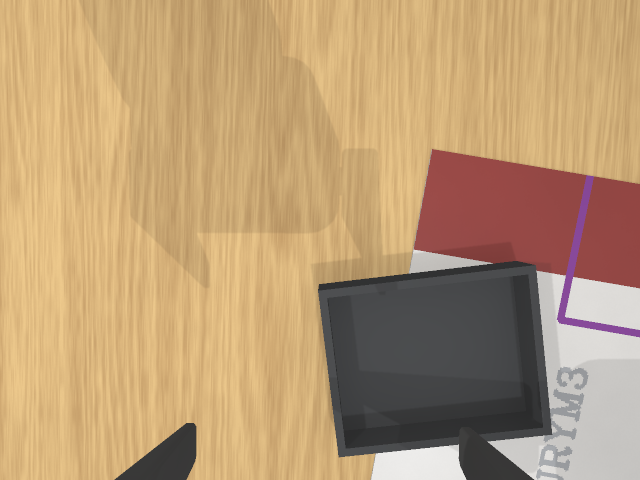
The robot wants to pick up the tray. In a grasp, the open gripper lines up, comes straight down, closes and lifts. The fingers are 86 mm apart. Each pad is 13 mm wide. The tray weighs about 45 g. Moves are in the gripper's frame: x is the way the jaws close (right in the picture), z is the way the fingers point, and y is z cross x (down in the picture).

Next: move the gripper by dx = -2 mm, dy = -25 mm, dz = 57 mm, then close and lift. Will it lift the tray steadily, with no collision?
No.

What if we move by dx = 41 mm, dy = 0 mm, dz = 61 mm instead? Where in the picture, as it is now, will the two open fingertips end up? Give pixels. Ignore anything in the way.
(322, 370) and (502, 373)

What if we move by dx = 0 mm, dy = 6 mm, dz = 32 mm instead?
(222, 411) and (432, 414)
